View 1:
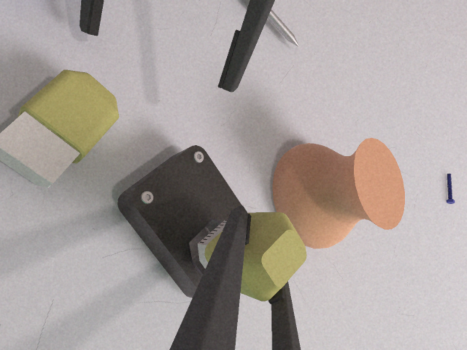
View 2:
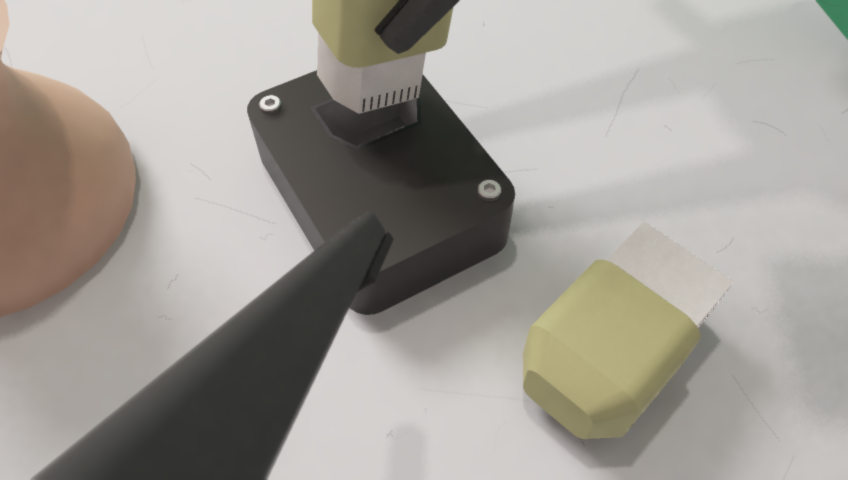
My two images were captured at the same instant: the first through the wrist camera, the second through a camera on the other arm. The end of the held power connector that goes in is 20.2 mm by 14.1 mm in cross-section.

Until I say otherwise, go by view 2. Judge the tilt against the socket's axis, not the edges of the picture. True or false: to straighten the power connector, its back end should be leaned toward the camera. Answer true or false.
true

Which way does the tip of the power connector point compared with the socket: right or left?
Left

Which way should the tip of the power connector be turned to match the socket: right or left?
Right

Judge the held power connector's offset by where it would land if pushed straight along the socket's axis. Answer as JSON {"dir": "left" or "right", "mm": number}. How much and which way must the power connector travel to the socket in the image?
{"dir": "left", "mm": 0.9}

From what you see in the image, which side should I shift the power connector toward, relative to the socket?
The left

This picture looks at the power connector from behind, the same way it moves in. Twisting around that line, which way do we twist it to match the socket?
Counterclockwise.

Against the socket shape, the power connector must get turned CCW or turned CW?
CCW
